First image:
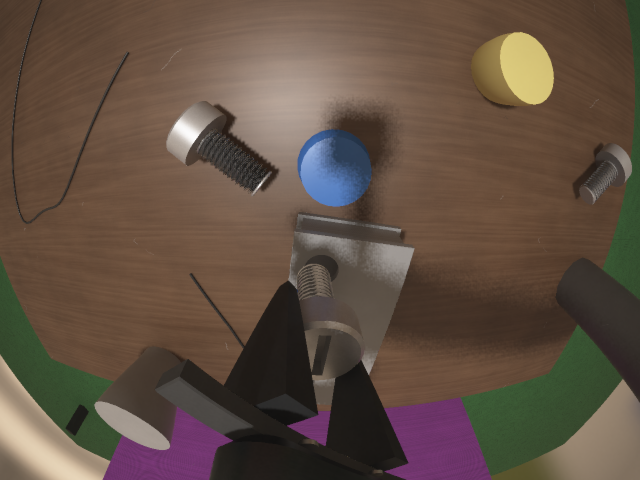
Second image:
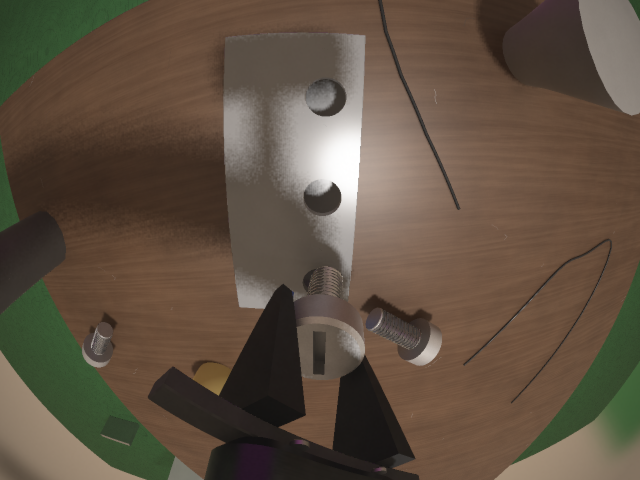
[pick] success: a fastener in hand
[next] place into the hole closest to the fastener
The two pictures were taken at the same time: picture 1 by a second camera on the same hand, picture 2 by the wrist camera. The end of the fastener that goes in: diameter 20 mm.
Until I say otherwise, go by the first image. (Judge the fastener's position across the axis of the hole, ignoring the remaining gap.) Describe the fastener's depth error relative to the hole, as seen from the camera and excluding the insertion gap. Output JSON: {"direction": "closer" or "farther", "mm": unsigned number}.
{"direction": "farther", "mm": 3.3}
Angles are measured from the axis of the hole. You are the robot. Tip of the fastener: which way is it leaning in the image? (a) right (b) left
b
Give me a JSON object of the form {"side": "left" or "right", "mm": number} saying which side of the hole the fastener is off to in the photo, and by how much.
{"side": "left", "mm": 4.7}
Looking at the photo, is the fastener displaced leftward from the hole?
Yes
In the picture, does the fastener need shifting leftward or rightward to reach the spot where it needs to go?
It needs shifting rightward.
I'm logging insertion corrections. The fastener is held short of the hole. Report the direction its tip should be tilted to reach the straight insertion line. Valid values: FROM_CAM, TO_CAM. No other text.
FROM_CAM
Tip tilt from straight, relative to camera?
2° toward the camera.
